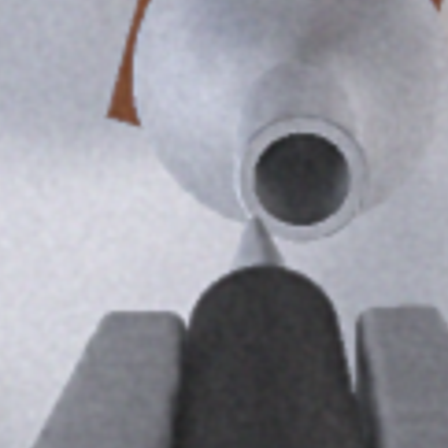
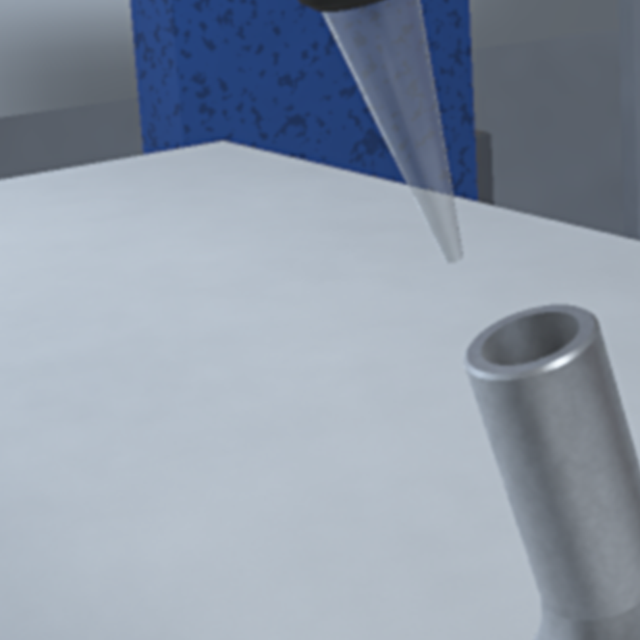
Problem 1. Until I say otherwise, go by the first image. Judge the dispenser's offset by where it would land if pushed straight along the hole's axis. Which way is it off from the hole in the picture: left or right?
Left
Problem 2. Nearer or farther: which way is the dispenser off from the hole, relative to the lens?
Farther
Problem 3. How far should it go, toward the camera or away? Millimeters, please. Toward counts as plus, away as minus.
+2 mm
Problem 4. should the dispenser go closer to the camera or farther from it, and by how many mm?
closer to the camera, 2 mm
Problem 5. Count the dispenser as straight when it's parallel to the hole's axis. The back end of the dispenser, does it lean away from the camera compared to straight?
Yes
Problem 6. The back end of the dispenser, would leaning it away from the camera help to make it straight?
No
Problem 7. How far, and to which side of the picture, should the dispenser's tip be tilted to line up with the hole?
2° to the right
